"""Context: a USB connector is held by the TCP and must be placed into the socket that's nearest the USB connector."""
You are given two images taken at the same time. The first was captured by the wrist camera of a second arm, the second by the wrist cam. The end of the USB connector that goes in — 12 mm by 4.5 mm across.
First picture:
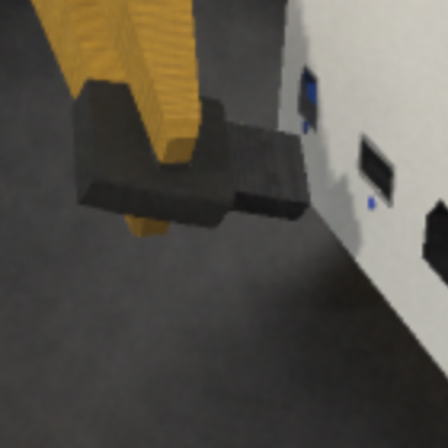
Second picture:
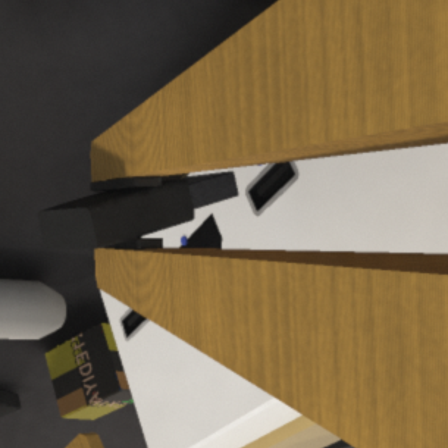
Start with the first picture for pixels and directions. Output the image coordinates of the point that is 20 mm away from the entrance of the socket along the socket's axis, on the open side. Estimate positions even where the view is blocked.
[240, 177]
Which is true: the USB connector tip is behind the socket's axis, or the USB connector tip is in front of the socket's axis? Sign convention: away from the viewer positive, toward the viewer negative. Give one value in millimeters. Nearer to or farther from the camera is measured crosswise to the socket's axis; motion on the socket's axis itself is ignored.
-0.5
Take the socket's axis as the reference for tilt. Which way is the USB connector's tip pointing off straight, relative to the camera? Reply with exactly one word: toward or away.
away
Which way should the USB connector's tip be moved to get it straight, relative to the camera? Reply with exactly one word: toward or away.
toward
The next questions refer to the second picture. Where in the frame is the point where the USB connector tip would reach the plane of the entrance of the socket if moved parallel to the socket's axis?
[268, 184]
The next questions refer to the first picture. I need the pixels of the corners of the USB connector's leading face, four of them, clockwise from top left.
[300, 134], [312, 204], [298, 222], [287, 152]
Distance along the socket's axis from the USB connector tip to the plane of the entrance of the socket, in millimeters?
11.6 mm
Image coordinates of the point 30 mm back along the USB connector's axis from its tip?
[93, 142]
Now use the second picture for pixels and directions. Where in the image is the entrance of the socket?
[270, 183]
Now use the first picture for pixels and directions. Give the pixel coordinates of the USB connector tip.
[299, 177]
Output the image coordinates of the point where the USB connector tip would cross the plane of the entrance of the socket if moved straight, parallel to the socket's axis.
[377, 173]
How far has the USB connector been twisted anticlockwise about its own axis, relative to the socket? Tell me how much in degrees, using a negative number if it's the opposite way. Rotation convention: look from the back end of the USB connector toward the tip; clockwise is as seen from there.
-30.9
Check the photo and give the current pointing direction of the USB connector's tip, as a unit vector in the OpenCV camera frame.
[0.90, 0.18, 0.40]
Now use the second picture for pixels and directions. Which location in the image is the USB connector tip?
[213, 185]
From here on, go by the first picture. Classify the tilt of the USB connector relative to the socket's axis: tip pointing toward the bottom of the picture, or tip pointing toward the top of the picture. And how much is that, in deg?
down, 12.0°
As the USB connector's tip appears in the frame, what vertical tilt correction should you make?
Tip tilted up
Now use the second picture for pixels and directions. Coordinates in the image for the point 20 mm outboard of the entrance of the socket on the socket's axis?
[174, 185]
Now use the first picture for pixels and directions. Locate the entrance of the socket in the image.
[376, 169]
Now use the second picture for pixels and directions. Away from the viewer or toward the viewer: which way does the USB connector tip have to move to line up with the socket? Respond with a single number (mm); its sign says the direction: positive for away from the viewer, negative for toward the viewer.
-0.7
